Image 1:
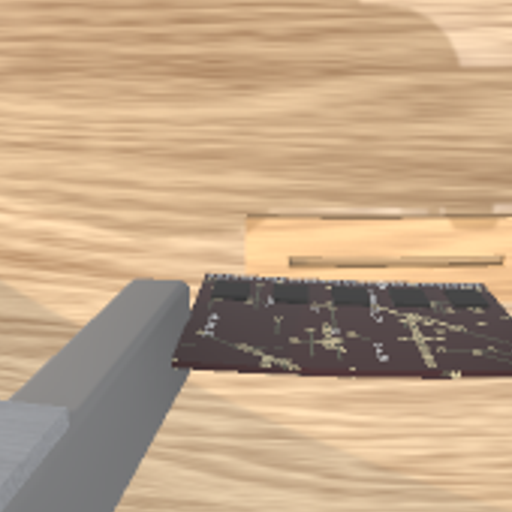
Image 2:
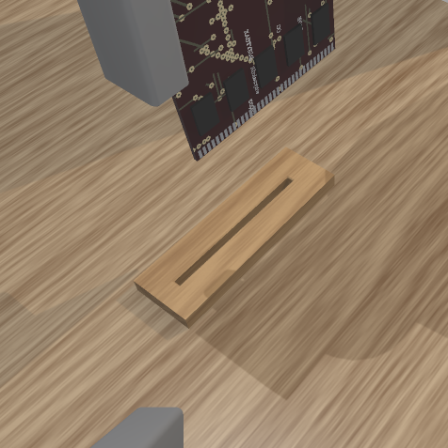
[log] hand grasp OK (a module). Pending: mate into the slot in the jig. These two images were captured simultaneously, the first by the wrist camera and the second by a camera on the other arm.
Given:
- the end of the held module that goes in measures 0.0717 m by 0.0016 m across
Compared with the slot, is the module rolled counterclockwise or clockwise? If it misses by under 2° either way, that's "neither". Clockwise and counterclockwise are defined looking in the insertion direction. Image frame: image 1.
clockwise
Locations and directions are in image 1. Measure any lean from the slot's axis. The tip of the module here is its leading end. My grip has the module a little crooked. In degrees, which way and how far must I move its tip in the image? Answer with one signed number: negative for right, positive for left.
-5°
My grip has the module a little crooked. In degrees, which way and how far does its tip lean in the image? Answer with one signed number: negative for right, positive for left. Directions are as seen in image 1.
5°
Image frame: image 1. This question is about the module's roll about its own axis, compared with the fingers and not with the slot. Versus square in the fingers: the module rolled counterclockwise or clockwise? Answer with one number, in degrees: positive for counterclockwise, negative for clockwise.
-3
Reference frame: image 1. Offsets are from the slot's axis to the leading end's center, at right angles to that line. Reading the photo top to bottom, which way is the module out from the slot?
Toward the top
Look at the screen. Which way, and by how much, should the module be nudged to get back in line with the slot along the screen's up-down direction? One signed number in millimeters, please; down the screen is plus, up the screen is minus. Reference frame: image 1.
+11.7 mm
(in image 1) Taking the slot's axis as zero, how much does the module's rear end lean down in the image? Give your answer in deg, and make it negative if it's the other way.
0
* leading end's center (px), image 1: (346,283)
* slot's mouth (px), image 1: (397,263)
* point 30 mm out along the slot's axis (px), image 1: (401,286)
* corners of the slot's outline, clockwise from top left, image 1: (288,257), (504,256), (503,265), (289,267)
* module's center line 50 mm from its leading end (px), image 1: (361,349)
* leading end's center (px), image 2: (269,100)
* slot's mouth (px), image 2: (237,227)
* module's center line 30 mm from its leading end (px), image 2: (257,32)
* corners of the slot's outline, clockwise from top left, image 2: (174,280), (287,176), (292,180), (179,284)
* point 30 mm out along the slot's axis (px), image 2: (228,182)
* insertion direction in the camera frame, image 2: [-0.02, 0.59, 0.80]
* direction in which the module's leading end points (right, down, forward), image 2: [0.03, 0.54, 0.84]
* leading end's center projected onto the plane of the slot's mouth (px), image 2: (280,217)
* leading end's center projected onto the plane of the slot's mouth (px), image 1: (349,229)
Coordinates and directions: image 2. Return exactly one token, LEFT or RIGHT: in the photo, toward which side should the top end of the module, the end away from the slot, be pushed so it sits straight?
RIGHT
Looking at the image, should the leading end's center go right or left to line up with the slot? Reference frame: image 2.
left
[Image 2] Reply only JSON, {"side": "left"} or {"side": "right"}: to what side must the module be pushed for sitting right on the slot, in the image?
{"side": "left"}
